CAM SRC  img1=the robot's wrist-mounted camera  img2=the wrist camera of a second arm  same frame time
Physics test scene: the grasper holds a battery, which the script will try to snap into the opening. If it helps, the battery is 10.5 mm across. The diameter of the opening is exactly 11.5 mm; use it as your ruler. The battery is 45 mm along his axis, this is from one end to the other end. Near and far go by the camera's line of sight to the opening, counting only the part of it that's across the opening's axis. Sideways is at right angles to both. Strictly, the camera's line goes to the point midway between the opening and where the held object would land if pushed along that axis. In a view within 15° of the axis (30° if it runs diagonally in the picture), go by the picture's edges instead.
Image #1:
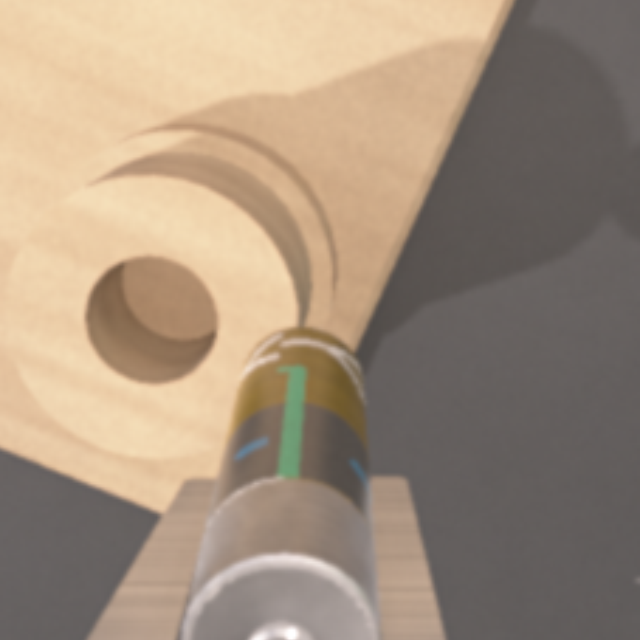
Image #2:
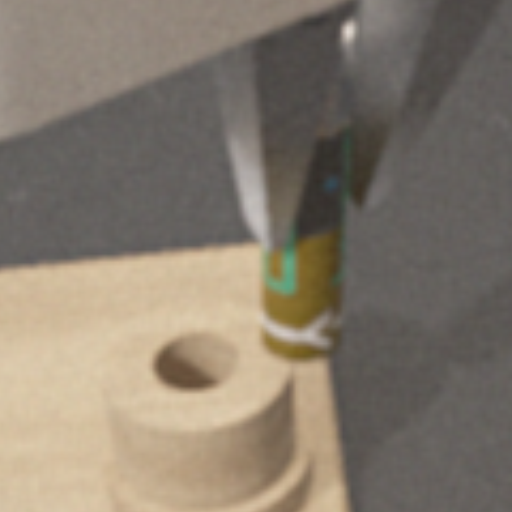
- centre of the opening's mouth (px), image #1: (151, 320)
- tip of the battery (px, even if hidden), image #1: (301, 384)
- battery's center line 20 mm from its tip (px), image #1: (294, 473)
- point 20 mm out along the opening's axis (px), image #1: (93, 394)
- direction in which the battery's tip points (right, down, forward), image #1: [-0.06, -0.23, 0.97]
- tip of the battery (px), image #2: (300, 339)
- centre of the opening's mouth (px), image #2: (195, 362)
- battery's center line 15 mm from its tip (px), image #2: (302, 244)
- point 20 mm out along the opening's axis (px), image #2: (179, 239)
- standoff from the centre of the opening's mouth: 1.6 mm
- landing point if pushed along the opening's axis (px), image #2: (301, 348)
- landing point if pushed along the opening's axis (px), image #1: (303, 378)

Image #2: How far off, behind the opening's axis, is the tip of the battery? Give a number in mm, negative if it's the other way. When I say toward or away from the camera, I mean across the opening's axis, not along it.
0.7

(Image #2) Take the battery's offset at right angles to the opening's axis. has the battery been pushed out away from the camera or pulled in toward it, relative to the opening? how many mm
pushed out away from the camera, 0.7 mm

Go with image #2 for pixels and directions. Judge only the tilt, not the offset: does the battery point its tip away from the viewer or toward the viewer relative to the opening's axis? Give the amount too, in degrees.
1 deg toward

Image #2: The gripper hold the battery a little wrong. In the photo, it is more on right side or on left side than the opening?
Right side

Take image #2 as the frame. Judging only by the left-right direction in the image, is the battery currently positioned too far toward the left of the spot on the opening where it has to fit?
No
